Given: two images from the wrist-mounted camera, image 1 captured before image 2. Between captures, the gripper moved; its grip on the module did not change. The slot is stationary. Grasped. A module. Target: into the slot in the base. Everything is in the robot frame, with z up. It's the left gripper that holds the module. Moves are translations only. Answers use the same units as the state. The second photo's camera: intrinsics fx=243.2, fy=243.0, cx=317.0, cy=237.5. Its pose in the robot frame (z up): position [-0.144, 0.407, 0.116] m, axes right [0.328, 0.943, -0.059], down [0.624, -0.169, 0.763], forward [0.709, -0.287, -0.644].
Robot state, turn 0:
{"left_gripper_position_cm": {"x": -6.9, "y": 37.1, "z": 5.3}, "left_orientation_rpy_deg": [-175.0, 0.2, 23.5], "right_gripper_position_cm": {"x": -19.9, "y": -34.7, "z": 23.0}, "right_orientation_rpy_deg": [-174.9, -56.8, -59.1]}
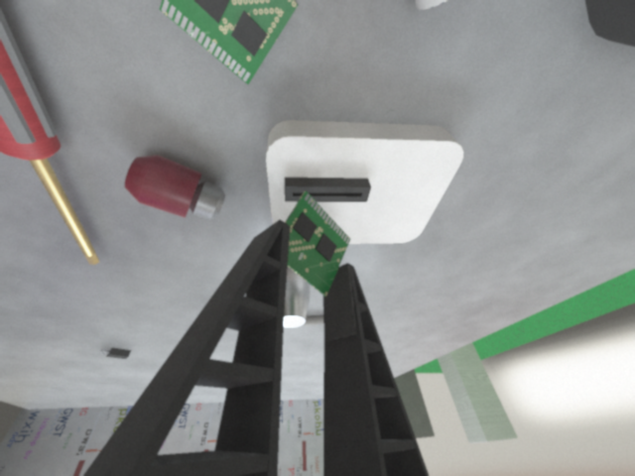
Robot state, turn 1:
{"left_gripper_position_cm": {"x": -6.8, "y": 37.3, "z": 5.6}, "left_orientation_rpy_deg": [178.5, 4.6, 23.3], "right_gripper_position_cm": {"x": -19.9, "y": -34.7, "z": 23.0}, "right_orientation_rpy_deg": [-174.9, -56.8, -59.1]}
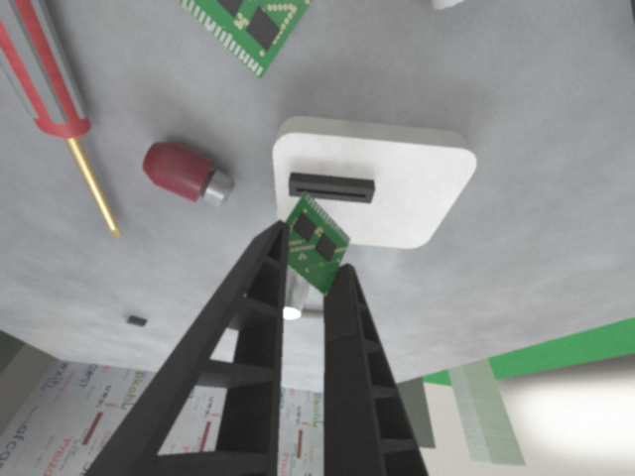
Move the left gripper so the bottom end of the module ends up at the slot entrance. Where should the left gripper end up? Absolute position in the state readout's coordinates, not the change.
{"x": -7.1, "y": 37.5, "z": 4.4}
